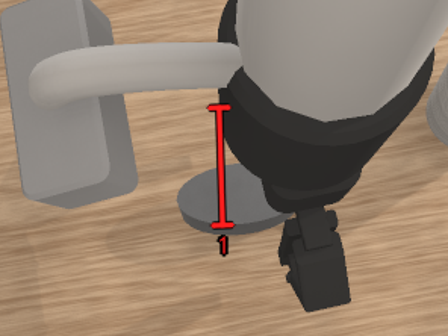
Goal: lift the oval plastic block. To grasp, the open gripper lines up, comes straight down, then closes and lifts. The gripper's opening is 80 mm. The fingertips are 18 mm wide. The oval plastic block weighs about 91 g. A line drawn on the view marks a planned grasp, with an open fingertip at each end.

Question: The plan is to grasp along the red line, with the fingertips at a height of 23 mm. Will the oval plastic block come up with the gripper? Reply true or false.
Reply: false
